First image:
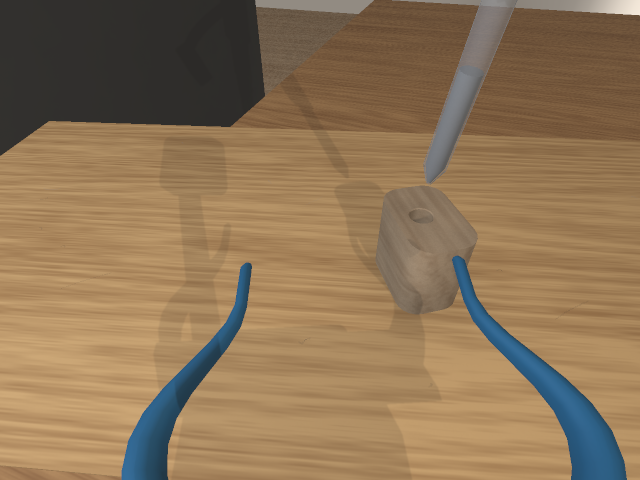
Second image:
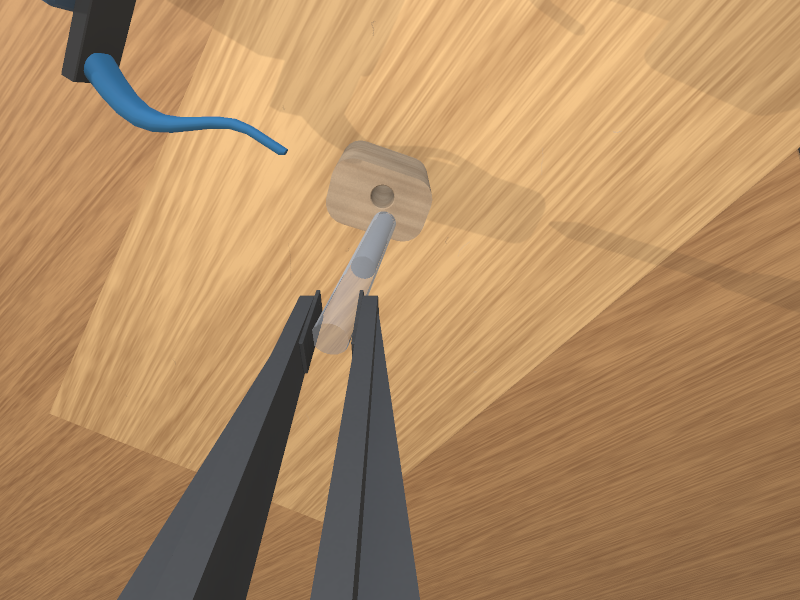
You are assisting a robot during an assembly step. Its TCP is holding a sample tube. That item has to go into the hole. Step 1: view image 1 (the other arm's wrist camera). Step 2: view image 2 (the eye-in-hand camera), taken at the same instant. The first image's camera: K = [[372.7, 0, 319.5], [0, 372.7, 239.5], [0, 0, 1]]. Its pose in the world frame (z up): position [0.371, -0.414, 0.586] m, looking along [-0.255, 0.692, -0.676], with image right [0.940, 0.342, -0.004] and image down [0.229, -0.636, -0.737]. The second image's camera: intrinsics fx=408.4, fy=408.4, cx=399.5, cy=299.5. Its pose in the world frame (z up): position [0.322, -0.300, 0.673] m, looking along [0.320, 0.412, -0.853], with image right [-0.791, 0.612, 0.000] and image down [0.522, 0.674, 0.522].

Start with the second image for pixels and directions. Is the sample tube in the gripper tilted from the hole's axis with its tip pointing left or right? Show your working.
Tip at (387, 215)
50 mm back along its center line: (366, 261)
If it were straight, that would be at (384, 260)
The difference has a component of 17.9 px left
At about 2.62 px/mm, that's 17.9 / 2.62 = 6.8 mm
Its tail end leans asin(6.8 / 50) = 8° that way, so its tip points right
=> Right
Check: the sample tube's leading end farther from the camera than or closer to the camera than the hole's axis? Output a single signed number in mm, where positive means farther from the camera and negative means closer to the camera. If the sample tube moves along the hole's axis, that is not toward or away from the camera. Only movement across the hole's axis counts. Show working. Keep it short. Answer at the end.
The second image: tip at (387, 215), hole at (382, 197)
The first image: tip at (428, 182), hole at (421, 215)
Let g be the gap along the axis, d the offset away from the second image's camera, and s the offset to the right in the second image
s ≈ 3.4 mm
In the second image it looks 8.1 mm out along the axis: 0.3 g + 0.95 d - 0.02 s = 8.1
In the first image it looks 16.6 mm out along the axis: 0.8 g + 0.43 d + 0.43 s = 16.6
Solving: g = 17.2 mm, d = 3.2 mm
=> +3.2
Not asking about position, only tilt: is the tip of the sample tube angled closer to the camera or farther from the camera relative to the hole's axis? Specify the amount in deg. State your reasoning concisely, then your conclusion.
If it were straight, the sample tube would be seen about 20° from end-on
It's seen about 22° from end-on
Its tail end leans 22 - 20 = 2° farther from the camera, so its tip points closer to the camera
=> Closer, 2 degrees
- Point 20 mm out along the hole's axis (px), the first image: (428, 183)
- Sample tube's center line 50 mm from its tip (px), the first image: (466, 85)
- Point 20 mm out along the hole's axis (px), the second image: (381, 210)
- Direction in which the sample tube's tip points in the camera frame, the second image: [0.14, -0.52, 0.84]
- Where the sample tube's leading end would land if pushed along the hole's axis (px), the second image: (388, 203)
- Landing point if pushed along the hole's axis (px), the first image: (422, 210)
